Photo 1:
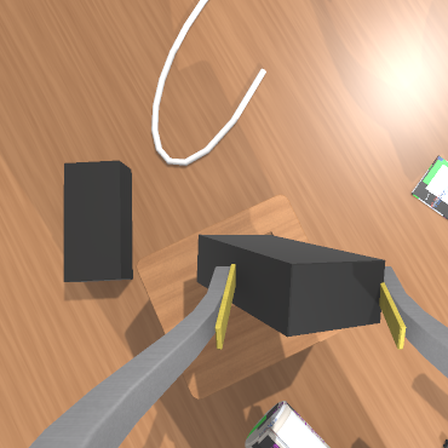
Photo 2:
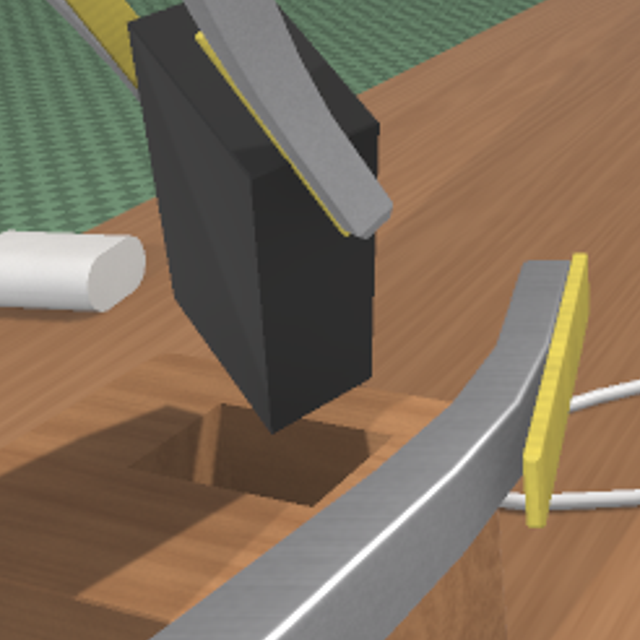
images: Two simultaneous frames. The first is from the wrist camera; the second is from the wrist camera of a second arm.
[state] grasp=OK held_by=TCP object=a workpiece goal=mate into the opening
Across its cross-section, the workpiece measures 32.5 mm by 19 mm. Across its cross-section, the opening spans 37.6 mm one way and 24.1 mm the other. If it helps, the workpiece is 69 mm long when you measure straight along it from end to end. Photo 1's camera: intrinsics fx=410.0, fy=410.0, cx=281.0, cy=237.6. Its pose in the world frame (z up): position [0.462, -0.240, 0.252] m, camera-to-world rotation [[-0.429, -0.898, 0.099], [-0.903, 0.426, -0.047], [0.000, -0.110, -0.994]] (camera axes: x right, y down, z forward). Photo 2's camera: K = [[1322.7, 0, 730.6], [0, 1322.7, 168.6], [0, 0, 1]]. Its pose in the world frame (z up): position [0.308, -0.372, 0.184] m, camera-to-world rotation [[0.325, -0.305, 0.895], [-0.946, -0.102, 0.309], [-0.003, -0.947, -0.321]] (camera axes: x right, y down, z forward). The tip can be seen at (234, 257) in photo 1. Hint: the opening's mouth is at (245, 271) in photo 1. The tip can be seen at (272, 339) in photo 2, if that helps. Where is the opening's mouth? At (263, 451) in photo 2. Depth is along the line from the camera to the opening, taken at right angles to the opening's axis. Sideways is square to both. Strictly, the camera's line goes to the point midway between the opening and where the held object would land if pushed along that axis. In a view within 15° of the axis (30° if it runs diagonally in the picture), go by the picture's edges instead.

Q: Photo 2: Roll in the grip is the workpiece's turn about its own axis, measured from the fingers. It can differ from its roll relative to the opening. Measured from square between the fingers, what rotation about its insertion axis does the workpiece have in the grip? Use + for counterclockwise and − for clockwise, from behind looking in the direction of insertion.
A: -4°

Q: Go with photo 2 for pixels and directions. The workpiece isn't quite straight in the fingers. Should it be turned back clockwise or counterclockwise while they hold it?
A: It should be turned back counterclockwise, 4 degrees.

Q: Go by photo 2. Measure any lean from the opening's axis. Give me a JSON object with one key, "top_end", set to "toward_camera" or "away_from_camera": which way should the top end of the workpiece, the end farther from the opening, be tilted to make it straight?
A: {"top_end": "away_from_camera"}

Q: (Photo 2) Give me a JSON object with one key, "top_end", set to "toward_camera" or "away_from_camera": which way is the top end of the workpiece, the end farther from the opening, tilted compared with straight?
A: {"top_end": "toward_camera"}

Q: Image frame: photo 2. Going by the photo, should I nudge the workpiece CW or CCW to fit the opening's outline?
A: Nudge it 25° CCW.

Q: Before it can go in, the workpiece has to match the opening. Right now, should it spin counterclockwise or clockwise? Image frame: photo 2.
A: counterclockwise

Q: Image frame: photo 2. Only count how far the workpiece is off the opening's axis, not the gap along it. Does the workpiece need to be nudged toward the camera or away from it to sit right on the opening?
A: Toward it

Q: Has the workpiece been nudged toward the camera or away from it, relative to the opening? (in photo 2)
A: Away from it
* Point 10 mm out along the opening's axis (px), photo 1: (243, 271)
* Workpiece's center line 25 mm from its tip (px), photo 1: (263, 267)
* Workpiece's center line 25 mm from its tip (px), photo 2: (266, 257)
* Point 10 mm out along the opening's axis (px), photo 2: (256, 400)
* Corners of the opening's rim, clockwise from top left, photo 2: (127, 467), (221, 402), (394, 435), (312, 507)
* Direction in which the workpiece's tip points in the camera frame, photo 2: [-0.22, 0.63, 0.75]
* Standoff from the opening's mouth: 18.7 mm
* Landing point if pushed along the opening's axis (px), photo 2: (284, 433)
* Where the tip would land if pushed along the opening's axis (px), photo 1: (239, 259)
